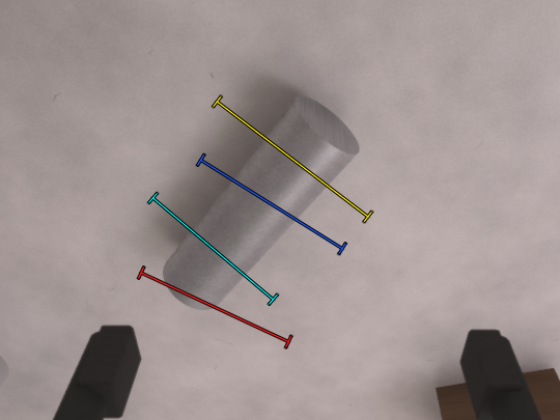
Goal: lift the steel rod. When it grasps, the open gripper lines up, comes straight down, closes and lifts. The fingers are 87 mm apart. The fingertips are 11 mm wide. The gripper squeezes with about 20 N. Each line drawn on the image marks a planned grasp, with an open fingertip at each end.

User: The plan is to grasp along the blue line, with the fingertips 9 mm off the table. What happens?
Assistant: It's held firmly, and lifts cleanly.
